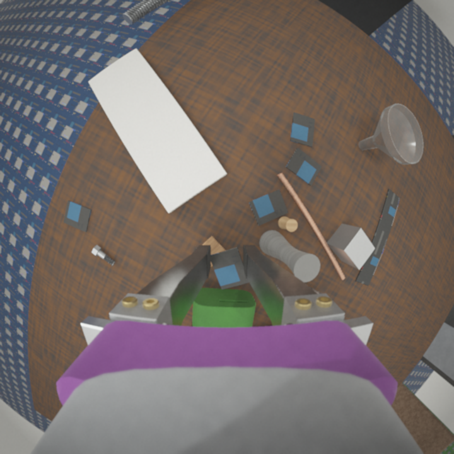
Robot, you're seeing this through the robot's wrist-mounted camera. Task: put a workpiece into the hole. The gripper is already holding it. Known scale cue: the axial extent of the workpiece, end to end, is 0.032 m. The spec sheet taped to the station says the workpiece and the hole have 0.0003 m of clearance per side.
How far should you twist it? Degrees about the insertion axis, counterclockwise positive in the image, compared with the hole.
+11
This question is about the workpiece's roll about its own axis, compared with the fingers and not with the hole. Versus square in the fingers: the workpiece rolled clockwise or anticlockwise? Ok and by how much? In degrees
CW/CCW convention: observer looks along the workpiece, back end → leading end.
Clockwise, 5 deg
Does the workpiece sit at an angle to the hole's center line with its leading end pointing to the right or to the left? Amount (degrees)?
Right, 24 deg
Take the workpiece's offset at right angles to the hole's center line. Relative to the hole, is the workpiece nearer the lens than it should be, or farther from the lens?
Farther
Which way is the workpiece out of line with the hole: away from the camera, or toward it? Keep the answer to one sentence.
It is out of line away from the camera.
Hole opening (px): [233, 301]
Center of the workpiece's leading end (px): [235, 285]
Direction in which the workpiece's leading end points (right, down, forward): [0.32, 0.93, 0.17]
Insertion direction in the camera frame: [-0.10, 0.99, 0.13]
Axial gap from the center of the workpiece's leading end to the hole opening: 13.4 mm
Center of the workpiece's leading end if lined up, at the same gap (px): [235, 287]
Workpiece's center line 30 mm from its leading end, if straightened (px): [239, 251]
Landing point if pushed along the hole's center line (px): [233, 299]
